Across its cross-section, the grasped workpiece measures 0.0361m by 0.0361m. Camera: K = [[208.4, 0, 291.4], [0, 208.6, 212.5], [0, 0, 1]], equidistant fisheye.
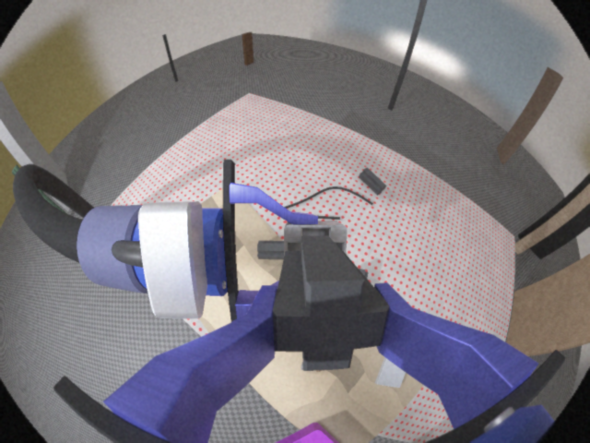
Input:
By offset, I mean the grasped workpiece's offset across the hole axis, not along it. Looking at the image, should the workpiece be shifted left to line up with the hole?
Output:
No
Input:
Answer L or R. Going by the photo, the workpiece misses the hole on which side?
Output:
L
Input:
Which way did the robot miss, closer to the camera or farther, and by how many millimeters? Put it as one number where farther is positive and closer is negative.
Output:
+1.2 mm
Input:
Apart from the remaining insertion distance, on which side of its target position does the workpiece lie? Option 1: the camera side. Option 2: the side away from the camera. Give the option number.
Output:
2
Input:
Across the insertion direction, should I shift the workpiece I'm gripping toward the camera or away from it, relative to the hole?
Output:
I should shift it toward the camera.
